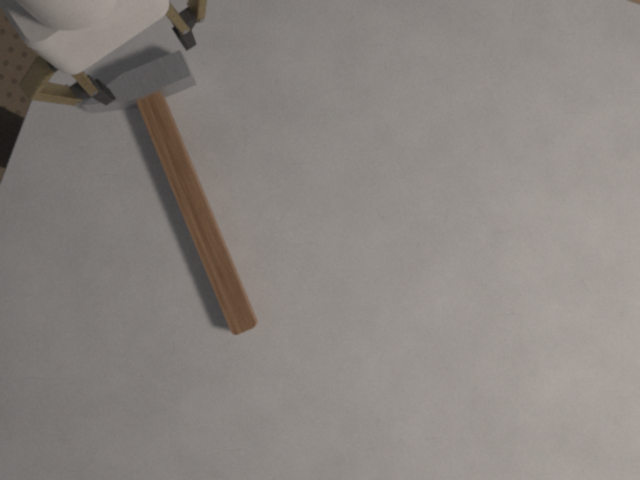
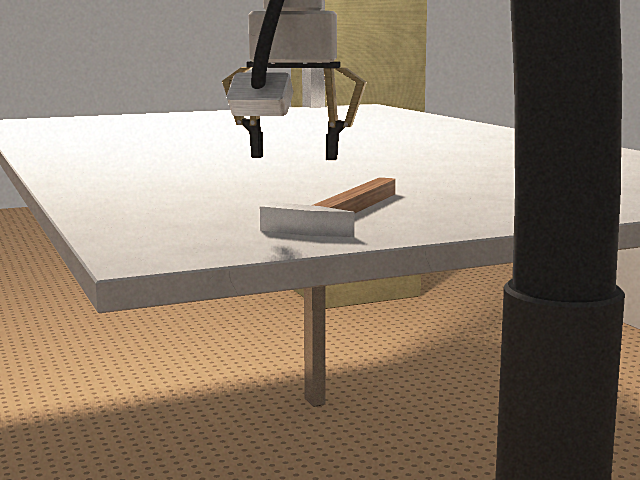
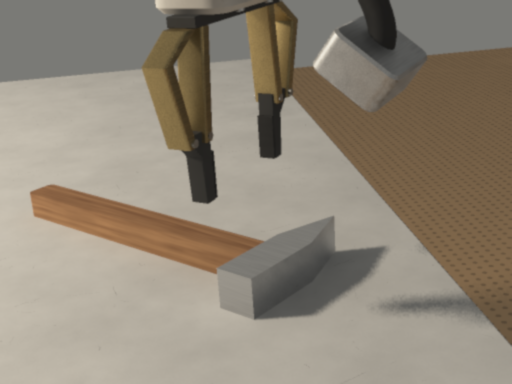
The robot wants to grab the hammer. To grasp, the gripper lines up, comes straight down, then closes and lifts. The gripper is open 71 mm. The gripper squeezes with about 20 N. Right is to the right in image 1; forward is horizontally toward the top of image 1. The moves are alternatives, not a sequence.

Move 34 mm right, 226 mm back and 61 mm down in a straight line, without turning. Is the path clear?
No

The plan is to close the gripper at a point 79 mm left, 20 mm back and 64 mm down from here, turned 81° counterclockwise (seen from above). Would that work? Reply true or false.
false

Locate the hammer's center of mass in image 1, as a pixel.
[154, 101]

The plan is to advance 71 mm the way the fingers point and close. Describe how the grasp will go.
It's held firmly, and lifts cleanly.

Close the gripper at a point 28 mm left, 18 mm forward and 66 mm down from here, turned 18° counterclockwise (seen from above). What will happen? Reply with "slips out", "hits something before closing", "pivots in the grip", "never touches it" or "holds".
hits something before closing

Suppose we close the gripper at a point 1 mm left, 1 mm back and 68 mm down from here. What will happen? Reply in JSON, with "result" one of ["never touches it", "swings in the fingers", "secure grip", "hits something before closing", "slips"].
{"result": "secure grip"}
